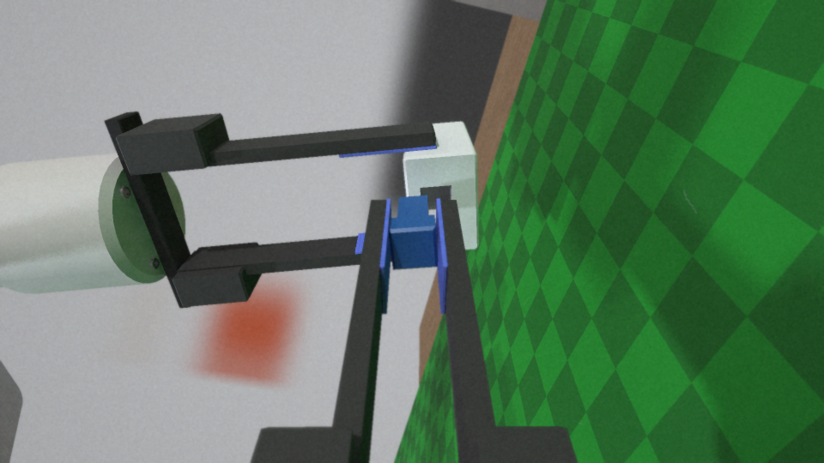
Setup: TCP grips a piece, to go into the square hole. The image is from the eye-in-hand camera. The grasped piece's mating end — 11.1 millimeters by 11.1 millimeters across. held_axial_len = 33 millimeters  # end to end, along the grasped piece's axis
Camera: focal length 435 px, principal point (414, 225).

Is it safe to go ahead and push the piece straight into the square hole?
Not yet. Move the piece 9 mm to the right and 1 mm toward the viewer. Then slide it straight in.
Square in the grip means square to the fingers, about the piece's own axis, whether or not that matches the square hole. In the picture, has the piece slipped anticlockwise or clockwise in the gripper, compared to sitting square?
anticlockwise
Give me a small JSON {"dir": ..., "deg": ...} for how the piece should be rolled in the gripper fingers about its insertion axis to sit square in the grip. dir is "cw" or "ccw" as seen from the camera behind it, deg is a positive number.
{"dir": "cw", "deg": 5}
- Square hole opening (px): (436, 200)
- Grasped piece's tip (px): (414, 209)
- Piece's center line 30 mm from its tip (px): (413, 245)
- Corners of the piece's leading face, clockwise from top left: (399, 197), (427, 195), (429, 220), (401, 222)
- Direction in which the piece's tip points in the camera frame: [0.01, -0.44, 0.90]
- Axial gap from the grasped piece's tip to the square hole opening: 6 mm
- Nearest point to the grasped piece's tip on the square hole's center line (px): (437, 206)
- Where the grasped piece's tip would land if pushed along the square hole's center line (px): (414, 203)
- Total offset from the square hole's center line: 9 mm
